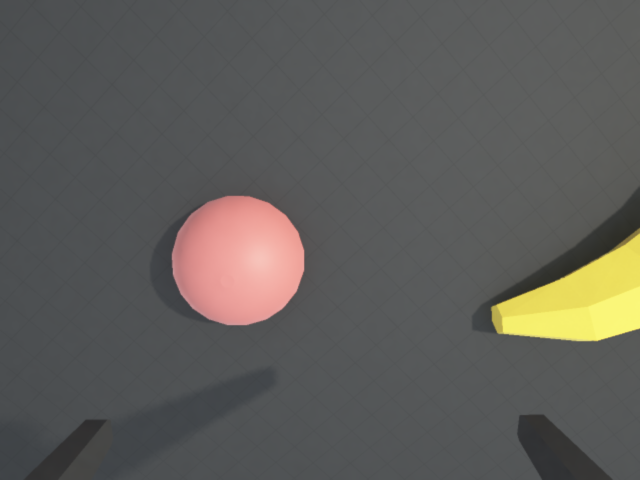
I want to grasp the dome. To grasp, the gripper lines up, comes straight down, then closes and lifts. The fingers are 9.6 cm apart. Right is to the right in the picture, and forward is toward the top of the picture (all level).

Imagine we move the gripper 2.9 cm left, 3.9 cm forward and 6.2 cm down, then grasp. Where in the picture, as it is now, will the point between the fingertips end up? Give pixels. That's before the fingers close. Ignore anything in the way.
(234, 216)

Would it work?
No.

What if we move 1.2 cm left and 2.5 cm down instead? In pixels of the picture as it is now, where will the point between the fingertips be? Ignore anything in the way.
(276, 369)
